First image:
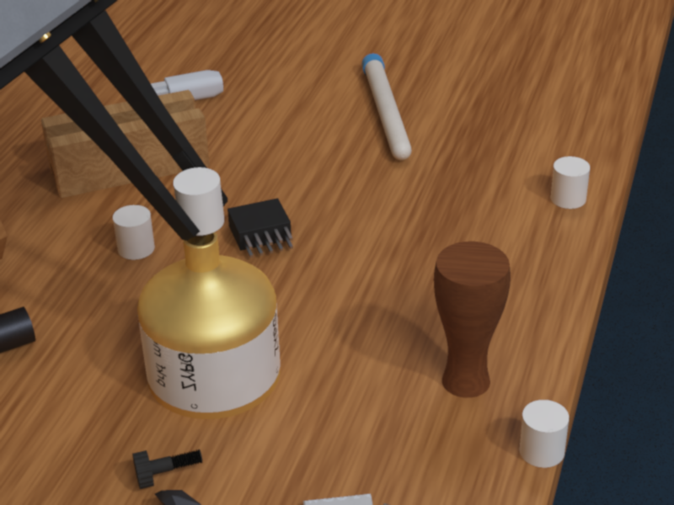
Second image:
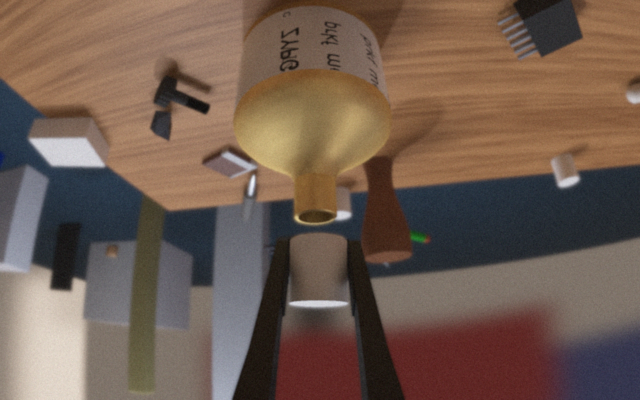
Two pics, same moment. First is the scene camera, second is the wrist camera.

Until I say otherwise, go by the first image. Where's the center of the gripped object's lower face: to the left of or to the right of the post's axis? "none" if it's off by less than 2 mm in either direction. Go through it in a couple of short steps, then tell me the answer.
Leading end at (201, 221), post at (200, 237)
Gap along the axis ≈ 7.6 mm
Pushed straight on, it lands at (203, 237)
Its miss has a component of 3.1 px right
Scale that way ≈ 2.5 px/mm
Offset = 3.1 / 2.5 = 1.2 mm
Answer: none
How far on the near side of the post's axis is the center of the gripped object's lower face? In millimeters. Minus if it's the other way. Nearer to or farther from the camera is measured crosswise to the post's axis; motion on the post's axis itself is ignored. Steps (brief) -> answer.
The first image: leading end at (201, 221), post at (200, 237)
The second image: leading end at (318, 241), post at (315, 217)
Let g be the gap along the axis, d the offset away from the first image's camera, and s the offset to the right in the first image
s ≈ 1.2 mm
In the first image it looks 6.0 mm out along the axis: 0.81 g + 0.59 d = 6.0
In the second image it looks 7.6 mm out along the axis: 0.94 g - 0.2 d + 0.28 s = 7.6
Solving: g = 7.7 mm, d = -0.3 mm
Answer: +0.3
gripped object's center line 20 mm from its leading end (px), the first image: (196, 181)
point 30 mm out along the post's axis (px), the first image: (193, 175)
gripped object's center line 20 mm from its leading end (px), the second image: (318, 303)
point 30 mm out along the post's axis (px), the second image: (319, 311)
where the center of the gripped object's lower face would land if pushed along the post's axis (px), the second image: (317, 218)
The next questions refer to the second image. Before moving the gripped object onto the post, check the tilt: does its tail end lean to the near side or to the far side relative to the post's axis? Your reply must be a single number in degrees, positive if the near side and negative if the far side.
0
